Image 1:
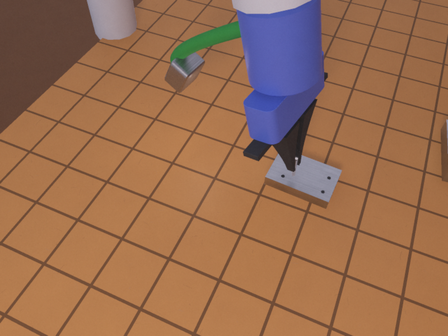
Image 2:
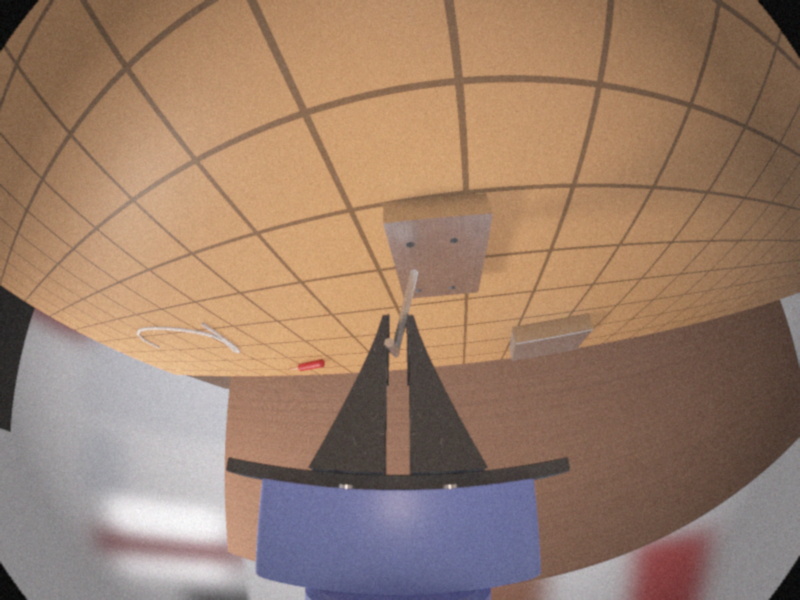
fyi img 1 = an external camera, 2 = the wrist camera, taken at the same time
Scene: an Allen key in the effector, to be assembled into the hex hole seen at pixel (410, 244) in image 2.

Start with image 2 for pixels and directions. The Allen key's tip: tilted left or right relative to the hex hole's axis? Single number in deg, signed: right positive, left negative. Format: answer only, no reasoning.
+15
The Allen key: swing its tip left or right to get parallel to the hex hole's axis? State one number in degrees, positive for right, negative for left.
-15
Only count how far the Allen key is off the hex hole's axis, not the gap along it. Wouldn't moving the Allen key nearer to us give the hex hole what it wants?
Yes
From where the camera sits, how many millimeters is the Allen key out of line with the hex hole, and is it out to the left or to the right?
1.1 mm, to the right
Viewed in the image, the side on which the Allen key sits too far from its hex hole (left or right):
Right
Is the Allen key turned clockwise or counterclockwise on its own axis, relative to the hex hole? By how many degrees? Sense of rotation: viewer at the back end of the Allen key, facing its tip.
Can't tell exactly from this view: probably between 23 deg clockwise and 22 deg counterclockwise. I'd look again from closer, or from another side.
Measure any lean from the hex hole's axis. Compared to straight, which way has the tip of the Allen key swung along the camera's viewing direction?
Toward the camera
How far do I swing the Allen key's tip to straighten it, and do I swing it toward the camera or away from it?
2°, away from the camera
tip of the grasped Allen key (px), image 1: (293, 174)
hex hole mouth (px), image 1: (283, 176)
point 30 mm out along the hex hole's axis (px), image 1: (286, 159)
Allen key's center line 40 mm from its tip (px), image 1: (295, 159)
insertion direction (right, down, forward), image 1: [-0.01, 0.62, 0.79]
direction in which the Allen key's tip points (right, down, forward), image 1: [0.09, 0.41, 0.91]
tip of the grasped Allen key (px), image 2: (414, 271)
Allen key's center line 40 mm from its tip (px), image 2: (396, 345)
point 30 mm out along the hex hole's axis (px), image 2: (413, 298)
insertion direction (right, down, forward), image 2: [-0.03, -0.90, 0.44]
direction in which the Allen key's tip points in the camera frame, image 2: [0.23, -0.90, 0.37]
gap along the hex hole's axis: 8.8 mm
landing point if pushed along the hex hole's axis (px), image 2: (413, 257)
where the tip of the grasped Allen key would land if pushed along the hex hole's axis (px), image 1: (292, 179)
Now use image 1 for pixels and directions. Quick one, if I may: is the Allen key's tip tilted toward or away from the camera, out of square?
Away
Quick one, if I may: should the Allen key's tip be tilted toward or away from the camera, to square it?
Toward
